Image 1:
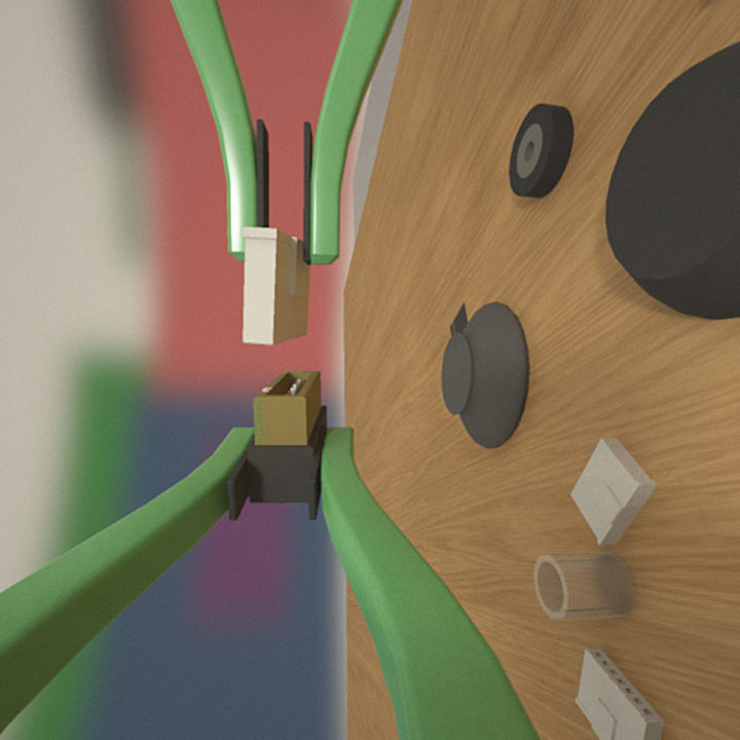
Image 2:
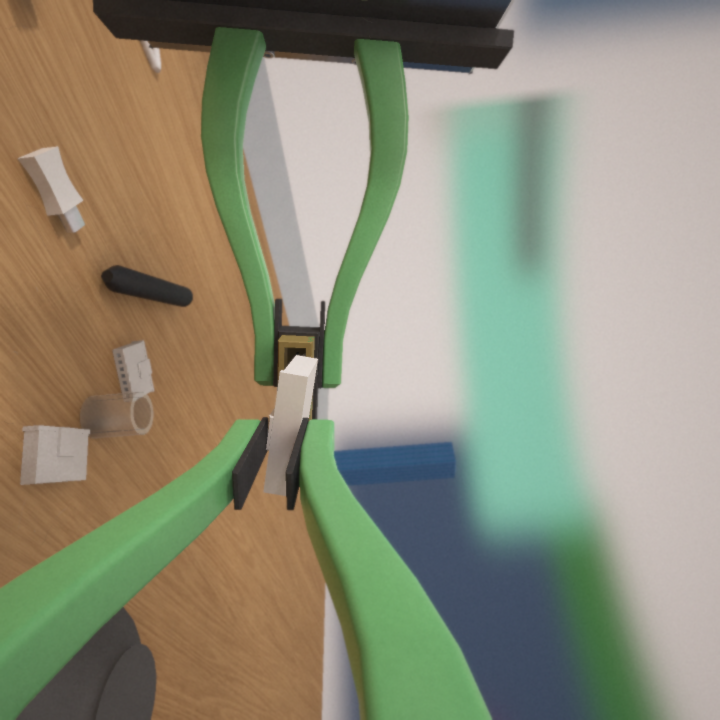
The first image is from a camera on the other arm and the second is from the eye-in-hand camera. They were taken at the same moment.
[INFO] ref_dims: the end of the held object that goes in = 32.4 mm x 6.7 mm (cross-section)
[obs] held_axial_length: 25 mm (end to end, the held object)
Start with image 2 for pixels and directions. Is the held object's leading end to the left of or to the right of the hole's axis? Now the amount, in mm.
2.8 mm right
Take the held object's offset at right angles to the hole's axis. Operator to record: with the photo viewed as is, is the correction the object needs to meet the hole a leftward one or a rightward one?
Leftward
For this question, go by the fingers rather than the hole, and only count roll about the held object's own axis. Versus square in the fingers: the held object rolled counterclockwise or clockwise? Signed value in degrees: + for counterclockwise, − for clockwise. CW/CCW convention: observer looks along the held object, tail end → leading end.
-9
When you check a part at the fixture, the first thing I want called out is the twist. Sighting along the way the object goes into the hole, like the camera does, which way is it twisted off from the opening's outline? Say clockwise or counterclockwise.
clockwise
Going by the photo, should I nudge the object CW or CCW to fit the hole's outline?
Nudge it 7° CCW.
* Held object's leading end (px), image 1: (279, 338)
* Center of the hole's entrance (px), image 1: (292, 382)
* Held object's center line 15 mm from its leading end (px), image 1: (281, 278)
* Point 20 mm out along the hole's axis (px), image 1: (289, 303)
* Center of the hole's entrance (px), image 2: (294, 395)
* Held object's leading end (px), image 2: (299, 406)
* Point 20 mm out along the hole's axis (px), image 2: (287, 415)
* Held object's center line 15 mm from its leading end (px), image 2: (291, 423)
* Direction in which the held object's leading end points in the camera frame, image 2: [0.03, -0.22, 0.97]
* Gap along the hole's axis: 11.3 mm
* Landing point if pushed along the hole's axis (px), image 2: (302, 395)
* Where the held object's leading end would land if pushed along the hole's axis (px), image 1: (280, 382)
